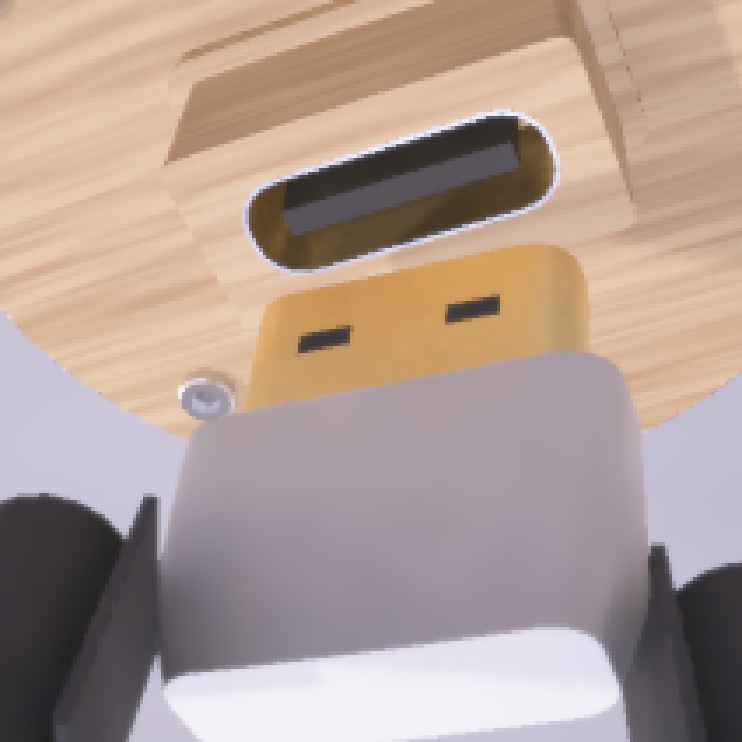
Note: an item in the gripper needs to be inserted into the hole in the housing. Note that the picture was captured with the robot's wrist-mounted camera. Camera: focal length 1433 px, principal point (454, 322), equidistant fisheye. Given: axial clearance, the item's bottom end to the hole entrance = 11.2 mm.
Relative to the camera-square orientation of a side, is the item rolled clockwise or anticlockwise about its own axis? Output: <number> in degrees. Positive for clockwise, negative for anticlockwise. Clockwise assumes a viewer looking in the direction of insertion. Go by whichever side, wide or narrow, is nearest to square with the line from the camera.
-22
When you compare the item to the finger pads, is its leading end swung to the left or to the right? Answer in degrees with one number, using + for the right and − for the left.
0
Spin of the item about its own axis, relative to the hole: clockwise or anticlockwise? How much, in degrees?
3° clockwise
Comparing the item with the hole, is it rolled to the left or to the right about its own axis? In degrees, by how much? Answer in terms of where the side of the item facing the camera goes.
3° right
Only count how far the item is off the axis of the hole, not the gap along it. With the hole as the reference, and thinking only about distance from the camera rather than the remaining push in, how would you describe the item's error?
Further from the camera than the target
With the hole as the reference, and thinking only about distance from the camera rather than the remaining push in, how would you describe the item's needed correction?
Closer to the camera
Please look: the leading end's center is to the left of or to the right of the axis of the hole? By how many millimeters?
2.3 mm right
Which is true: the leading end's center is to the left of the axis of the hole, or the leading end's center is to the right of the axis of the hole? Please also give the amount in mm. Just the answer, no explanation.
2.3 mm right
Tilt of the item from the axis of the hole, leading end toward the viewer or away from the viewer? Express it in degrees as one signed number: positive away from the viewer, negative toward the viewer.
-5
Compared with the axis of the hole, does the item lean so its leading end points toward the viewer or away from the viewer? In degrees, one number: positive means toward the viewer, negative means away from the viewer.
+5
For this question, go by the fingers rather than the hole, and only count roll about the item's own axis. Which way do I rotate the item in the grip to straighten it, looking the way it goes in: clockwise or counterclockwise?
clockwise
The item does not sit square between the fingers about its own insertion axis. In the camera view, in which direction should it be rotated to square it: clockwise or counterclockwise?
Clockwise
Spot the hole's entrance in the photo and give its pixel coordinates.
(398, 195)
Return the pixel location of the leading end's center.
(421, 307)
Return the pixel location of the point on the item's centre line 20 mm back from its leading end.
(401, 535)
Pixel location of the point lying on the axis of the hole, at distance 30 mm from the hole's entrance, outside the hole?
(372, 475)
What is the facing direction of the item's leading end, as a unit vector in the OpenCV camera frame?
[0.05, -0.68, 0.73]
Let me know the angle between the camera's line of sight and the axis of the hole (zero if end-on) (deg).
33
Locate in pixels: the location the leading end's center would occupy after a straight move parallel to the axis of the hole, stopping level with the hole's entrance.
(427, 217)
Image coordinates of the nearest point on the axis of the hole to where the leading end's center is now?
(390, 284)
